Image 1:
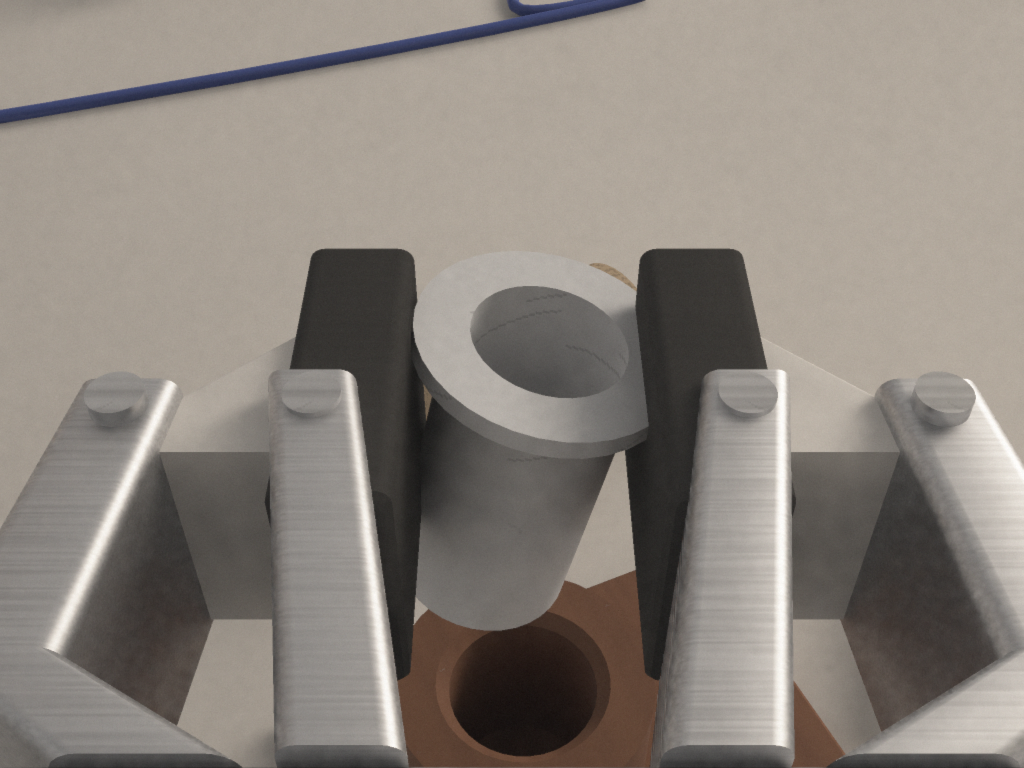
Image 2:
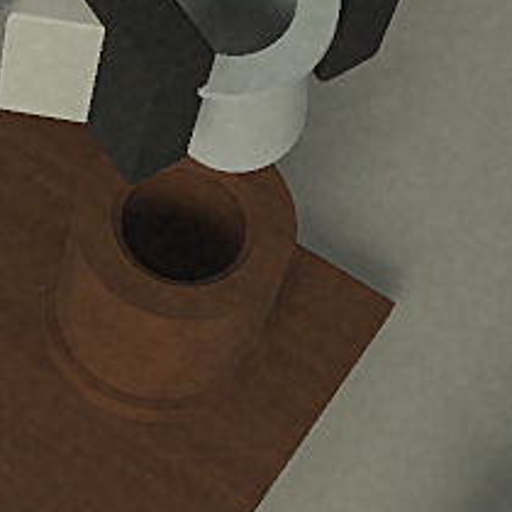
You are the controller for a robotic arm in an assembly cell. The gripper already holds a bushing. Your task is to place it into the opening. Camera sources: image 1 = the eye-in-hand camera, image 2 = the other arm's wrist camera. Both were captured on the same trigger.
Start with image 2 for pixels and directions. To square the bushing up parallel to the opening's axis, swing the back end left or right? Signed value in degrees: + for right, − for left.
7
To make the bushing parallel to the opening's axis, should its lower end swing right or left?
Left
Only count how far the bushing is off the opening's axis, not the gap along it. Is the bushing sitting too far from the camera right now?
Yes
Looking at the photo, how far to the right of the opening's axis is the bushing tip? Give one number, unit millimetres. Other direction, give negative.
2
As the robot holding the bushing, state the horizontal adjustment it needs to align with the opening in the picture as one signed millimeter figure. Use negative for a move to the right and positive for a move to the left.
+2 mm
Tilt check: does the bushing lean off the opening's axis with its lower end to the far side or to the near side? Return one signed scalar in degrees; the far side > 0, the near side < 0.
9
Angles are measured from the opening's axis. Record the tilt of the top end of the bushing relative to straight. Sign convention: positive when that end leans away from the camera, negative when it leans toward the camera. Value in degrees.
-9°
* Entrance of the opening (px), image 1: (523, 681)
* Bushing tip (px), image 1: (481, 558)
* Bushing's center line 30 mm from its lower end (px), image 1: (544, 357)
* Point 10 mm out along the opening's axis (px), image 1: (523, 635)
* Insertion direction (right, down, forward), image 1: [0.00, 0.71, 0.70]
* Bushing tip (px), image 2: (238, 108)
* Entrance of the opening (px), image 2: (185, 219)
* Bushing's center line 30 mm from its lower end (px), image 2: (237, 9)
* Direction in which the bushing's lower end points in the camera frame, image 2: [0.16, 0.23, 0.96]
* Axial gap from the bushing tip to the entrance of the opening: 26 mm
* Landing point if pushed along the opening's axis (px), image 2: (208, 200)
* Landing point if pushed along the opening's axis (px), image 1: (485, 687)
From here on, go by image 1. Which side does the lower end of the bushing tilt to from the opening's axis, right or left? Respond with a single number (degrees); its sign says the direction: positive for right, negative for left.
-12
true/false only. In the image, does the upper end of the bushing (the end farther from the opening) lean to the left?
false
